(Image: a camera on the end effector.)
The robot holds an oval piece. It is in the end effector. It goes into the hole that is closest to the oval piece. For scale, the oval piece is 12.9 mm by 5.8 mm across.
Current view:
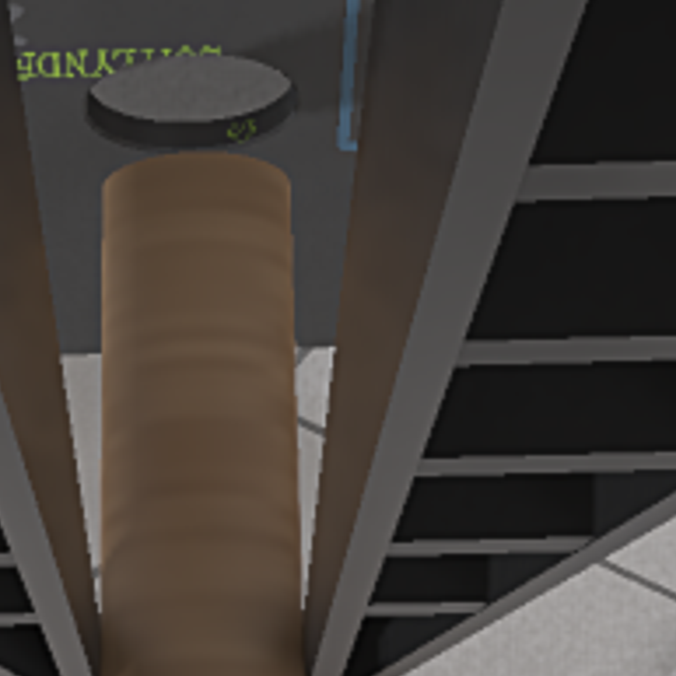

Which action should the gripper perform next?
It's lined up and straight, so slide it straight in.
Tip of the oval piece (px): (196, 187)
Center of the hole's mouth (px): (191, 105)
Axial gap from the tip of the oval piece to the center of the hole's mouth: 6.9 mm
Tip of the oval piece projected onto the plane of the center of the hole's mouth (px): (195, 111)
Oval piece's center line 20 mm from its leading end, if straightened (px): (200, 422)
